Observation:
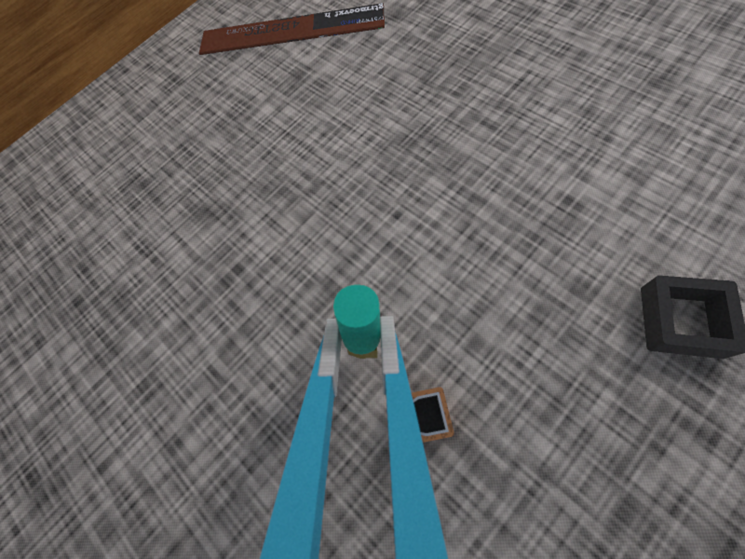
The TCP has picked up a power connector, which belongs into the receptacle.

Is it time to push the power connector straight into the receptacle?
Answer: No. Tilt the power connector's back end 6° left and 4° toward the bottom of the picture, pivoting on its lower end. Roll it 8° counterclockwise, as seen from its back end. Shift the power connector 28 mm right and 32 mm toward the bottom of the picture. Then push it straight in.
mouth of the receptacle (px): (425, 415)
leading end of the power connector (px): (362, 343)
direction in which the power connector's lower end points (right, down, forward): [0.03, 0.44, 0.90]
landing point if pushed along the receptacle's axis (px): (363, 345)
